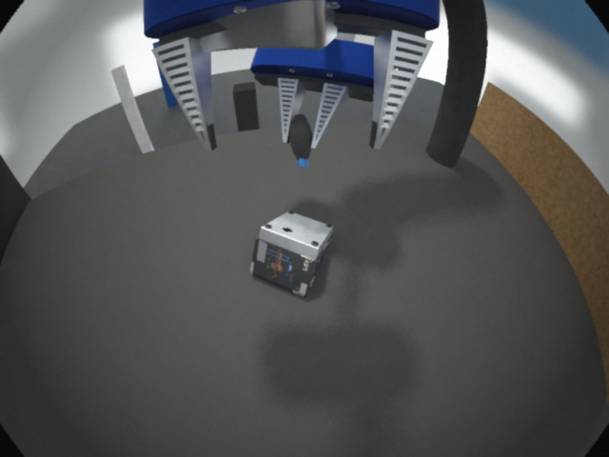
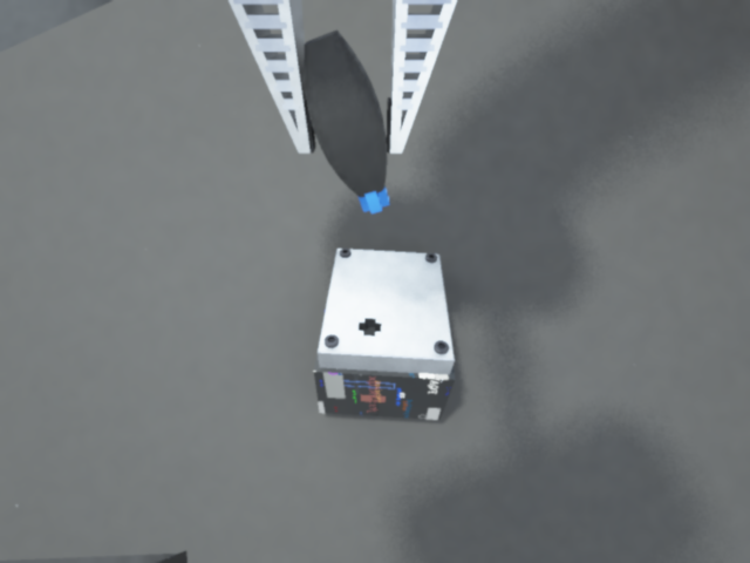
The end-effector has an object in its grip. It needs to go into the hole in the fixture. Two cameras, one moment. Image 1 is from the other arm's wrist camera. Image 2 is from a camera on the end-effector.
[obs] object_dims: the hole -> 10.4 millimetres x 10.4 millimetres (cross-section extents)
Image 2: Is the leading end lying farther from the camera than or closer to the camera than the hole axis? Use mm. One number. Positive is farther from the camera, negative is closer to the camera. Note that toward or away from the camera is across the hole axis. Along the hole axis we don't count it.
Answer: -0.4
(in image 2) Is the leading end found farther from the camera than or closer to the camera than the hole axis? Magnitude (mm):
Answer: 0.4 mm closer
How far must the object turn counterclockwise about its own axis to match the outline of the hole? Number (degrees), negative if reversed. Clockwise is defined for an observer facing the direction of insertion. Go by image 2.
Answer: -3
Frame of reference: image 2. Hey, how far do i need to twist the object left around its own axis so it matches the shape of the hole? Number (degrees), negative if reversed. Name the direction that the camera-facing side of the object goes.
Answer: 3
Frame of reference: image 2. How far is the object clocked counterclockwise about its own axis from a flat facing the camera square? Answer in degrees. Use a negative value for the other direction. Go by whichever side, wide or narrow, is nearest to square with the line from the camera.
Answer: -8
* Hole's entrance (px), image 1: (287, 229)
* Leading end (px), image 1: (303, 166)
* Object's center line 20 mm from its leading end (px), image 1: (301, 145)
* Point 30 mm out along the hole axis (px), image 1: (294, 201)
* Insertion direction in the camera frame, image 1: [-0.24, 0.90, 0.36]
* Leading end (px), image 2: (376, 206)
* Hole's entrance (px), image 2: (369, 326)
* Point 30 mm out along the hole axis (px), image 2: (372, 279)
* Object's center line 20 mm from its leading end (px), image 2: (357, 149)
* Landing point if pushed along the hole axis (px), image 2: (370, 327)
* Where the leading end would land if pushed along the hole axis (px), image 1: (287, 230)
